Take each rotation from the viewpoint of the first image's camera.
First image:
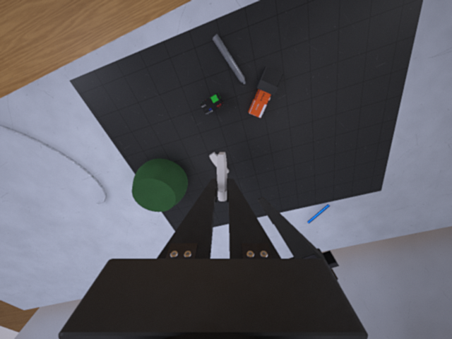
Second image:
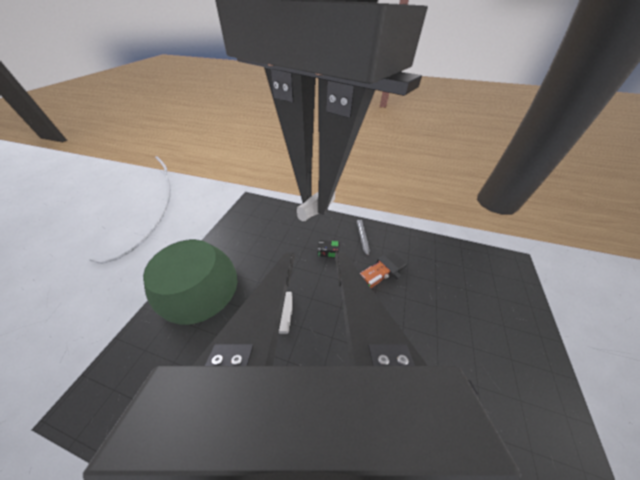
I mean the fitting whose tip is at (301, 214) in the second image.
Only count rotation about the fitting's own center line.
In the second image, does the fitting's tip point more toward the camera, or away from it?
toward

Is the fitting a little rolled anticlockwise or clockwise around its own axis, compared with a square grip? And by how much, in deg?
9.0° clockwise
